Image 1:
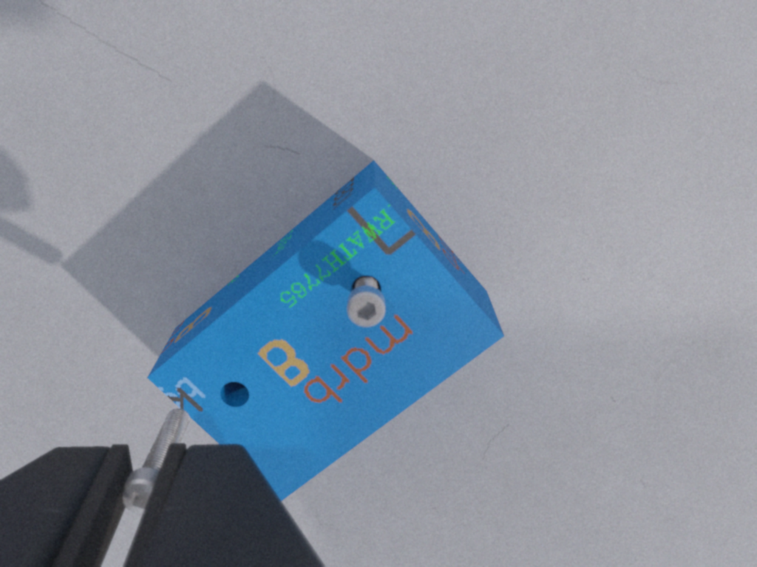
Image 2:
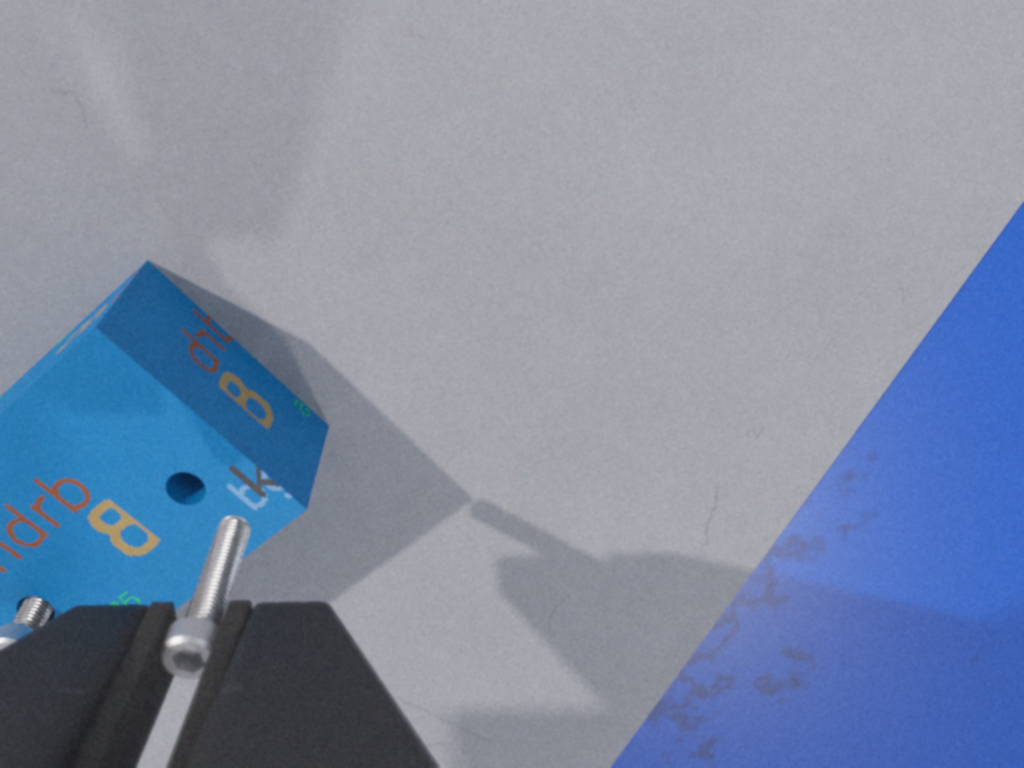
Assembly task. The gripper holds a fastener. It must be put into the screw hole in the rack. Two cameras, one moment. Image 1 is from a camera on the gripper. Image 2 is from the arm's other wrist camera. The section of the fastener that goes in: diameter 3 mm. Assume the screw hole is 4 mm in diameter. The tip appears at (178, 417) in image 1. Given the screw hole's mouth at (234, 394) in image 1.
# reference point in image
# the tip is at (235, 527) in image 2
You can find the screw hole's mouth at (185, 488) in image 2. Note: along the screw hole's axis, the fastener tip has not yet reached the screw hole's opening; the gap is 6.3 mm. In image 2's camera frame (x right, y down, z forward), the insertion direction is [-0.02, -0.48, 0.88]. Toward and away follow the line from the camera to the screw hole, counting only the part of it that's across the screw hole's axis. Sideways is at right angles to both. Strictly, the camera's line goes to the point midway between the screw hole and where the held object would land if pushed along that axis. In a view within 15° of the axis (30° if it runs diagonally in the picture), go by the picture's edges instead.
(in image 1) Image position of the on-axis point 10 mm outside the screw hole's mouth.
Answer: (221, 433)

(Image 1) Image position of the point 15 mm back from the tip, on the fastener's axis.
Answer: (147, 486)

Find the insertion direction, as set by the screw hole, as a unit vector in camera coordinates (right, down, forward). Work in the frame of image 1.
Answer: [-0.01, -0.36, 0.93]

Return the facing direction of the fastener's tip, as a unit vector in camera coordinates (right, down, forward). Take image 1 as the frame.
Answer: [-0.01, -0.35, 0.94]

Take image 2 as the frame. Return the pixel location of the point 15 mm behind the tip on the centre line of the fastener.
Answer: (195, 640)

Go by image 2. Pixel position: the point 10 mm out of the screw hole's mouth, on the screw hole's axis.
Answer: (157, 551)

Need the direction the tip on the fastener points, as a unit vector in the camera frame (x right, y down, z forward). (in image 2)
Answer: [-0.02, -0.49, 0.87]

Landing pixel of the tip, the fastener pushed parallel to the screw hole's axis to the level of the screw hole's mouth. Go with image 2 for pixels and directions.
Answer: (248, 489)

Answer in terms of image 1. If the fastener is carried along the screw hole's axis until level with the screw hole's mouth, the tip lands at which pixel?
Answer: (189, 393)
